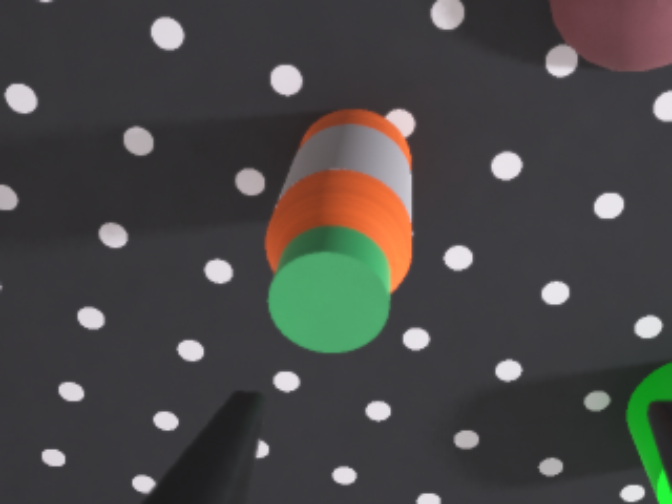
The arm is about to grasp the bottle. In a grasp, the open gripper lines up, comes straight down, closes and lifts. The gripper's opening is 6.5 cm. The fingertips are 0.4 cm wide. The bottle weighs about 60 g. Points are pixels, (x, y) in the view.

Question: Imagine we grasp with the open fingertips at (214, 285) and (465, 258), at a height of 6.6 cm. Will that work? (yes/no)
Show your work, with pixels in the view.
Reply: Way in: clear.
The fingers overlap it by 1.7 cm from their tips.
Width at the pads: 2.9 cm
Once gripped, the pads press on it about 30° from head-on.
Weight: about 60 g
Center of mass: (345, 212), 0.2 cm horizontally from the middle of where it's gripped
The pads can hold that.
Answer: yes
